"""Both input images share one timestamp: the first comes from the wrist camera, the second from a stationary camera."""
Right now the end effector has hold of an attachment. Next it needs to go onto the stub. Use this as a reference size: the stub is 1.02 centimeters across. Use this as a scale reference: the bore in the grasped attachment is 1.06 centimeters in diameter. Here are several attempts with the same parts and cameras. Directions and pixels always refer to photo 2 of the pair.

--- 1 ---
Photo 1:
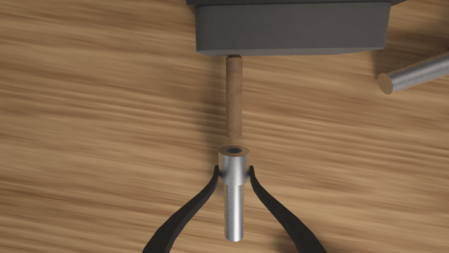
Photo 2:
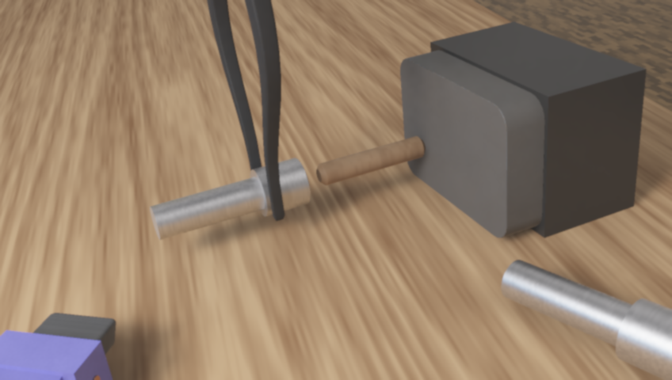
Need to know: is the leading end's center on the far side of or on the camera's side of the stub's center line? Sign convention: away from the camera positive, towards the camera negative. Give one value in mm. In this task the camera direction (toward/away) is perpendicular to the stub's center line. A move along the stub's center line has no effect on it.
0.0

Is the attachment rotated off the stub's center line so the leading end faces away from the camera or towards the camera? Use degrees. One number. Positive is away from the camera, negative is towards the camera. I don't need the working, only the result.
0
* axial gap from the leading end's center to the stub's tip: 8.3 mm

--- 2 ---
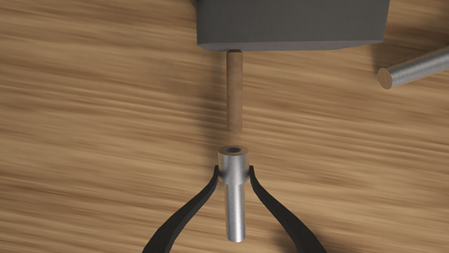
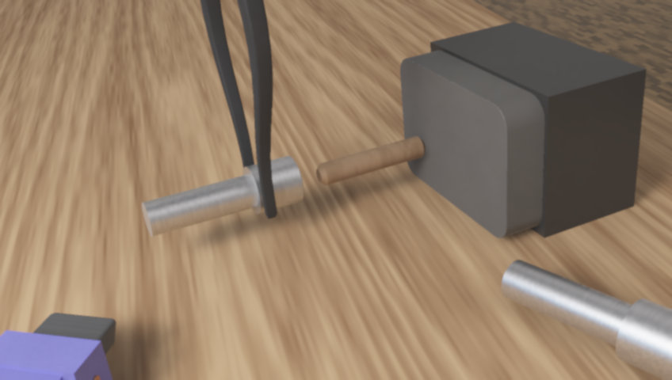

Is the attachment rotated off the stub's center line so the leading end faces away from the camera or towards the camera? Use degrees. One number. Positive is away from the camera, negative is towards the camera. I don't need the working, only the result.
+2
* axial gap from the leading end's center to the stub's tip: 11.2 mm

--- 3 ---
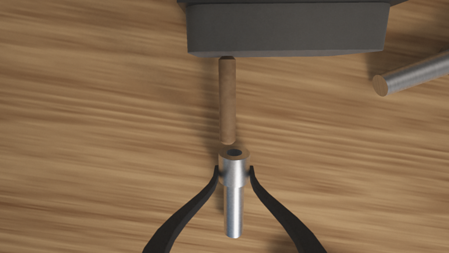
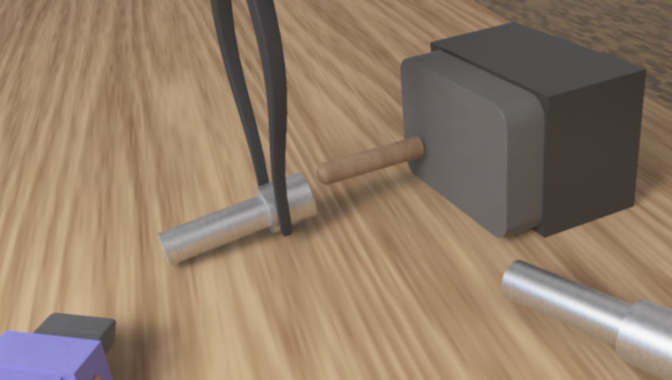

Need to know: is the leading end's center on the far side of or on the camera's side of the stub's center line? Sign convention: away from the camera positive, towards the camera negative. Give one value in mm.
-1.5

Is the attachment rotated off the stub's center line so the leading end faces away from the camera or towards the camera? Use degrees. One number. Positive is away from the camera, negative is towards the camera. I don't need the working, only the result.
-3
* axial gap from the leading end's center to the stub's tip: 8.2 mm

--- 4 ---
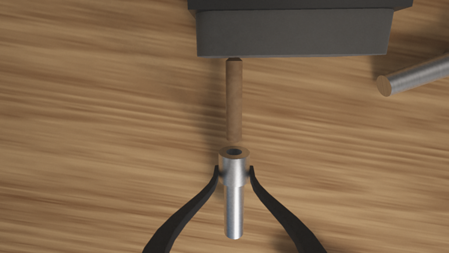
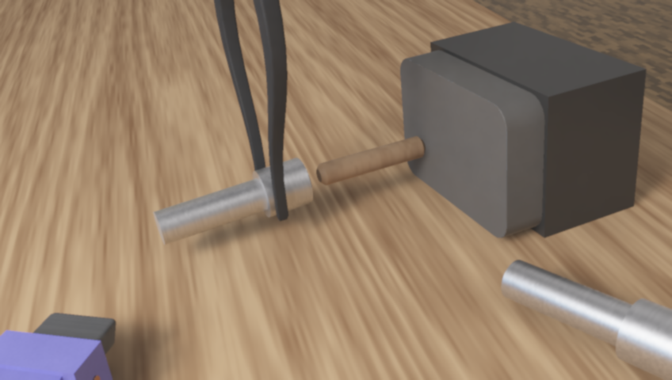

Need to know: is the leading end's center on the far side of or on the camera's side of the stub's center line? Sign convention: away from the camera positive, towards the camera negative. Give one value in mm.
-0.1

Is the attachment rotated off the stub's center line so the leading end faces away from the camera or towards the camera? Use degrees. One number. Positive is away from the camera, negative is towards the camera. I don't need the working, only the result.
-1
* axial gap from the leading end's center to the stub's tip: 7.2 mm

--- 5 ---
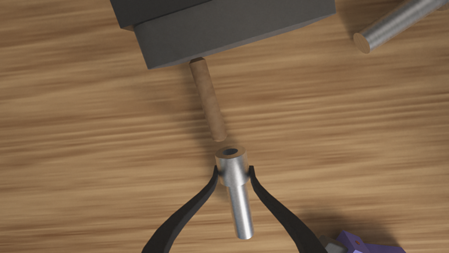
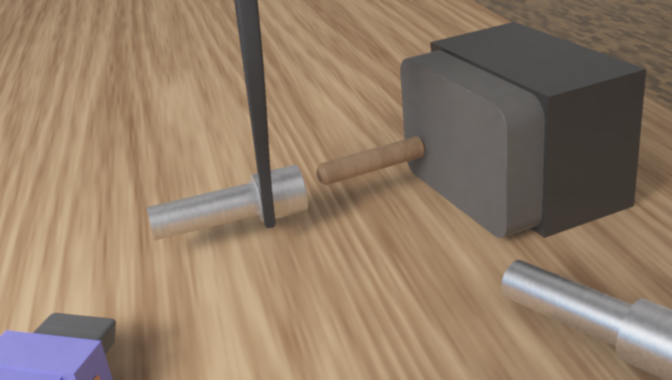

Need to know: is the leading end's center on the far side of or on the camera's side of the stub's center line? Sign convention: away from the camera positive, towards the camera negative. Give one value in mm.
-2.5

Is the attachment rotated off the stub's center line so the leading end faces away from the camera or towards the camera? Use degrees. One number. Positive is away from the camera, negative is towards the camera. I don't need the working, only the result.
-5
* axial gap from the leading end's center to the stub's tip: 10.2 mm
